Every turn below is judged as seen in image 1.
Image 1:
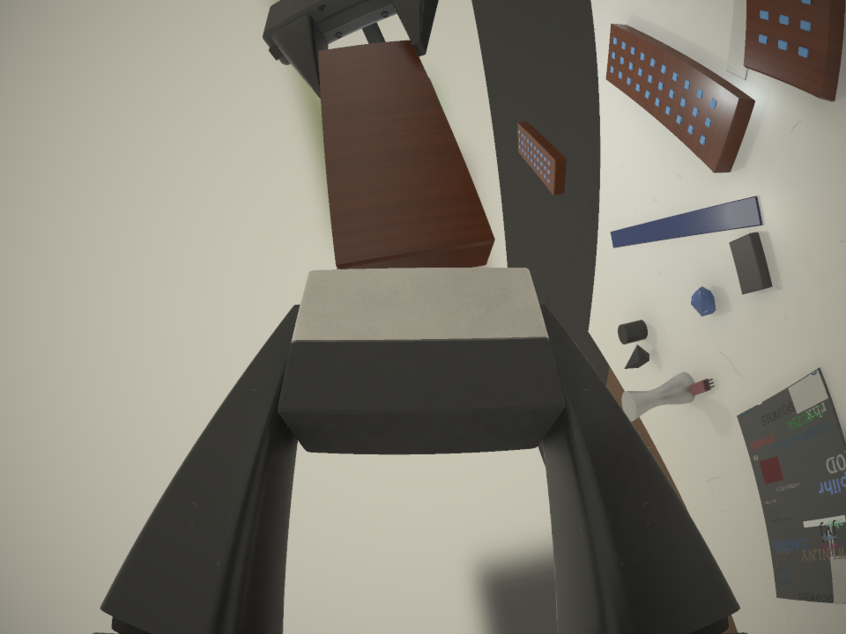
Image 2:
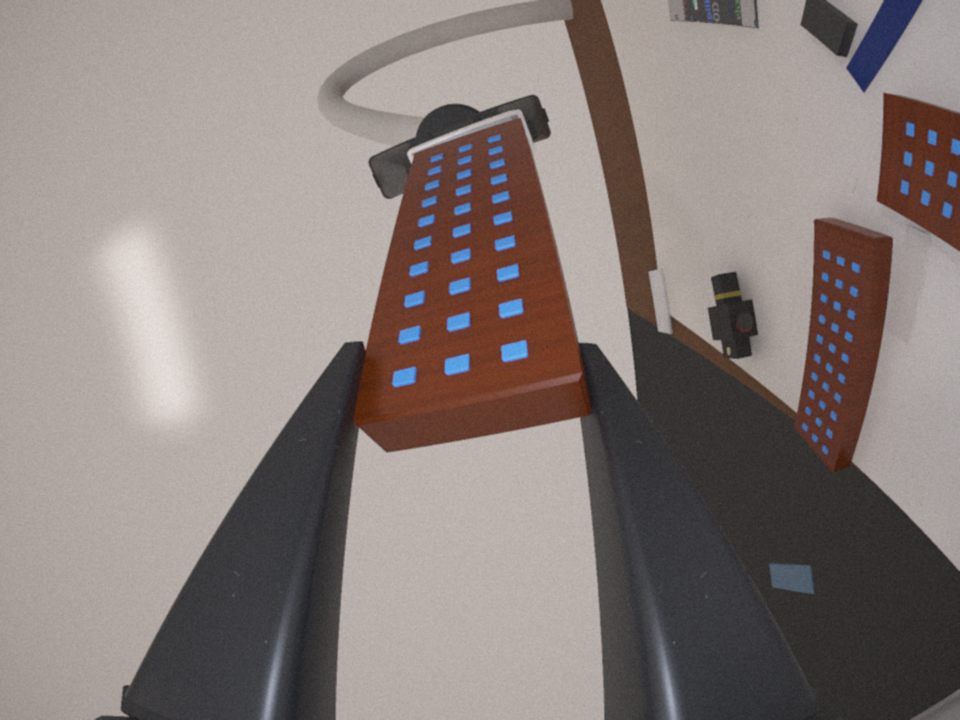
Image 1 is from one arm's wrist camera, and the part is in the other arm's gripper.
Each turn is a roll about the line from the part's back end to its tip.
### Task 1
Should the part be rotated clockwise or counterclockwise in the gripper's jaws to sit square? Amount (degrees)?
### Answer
counterclockwise, 21°
